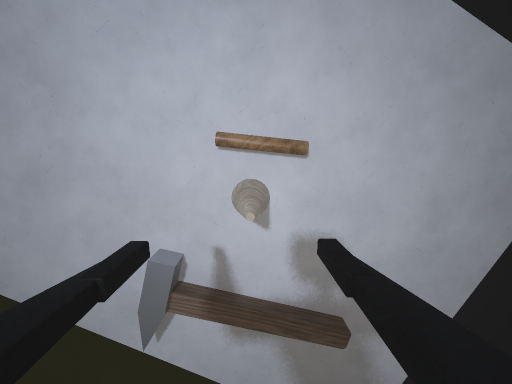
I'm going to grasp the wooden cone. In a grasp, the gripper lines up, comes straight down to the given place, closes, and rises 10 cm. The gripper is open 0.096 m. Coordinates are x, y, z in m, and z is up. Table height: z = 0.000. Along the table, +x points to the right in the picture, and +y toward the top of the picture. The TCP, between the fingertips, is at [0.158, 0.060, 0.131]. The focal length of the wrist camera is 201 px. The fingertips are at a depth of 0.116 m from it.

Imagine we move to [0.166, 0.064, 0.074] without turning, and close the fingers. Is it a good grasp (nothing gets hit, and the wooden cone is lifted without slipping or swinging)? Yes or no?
Yes
